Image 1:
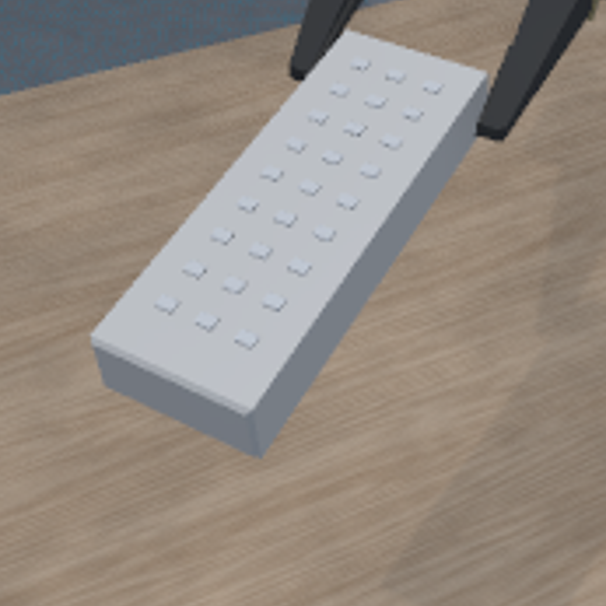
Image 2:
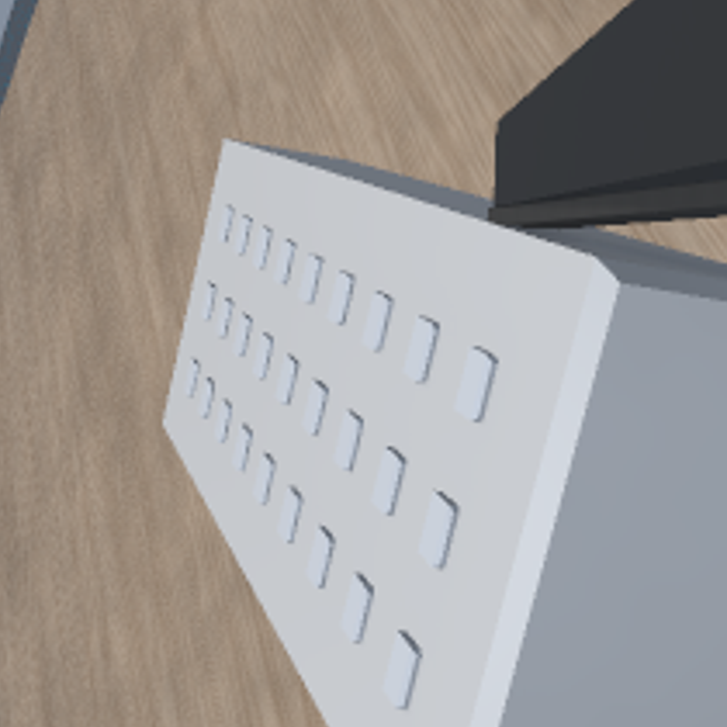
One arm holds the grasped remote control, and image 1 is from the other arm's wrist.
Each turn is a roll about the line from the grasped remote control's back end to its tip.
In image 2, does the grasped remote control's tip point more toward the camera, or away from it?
Away

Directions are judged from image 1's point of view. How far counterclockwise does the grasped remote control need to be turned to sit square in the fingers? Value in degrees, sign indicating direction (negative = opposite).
-9
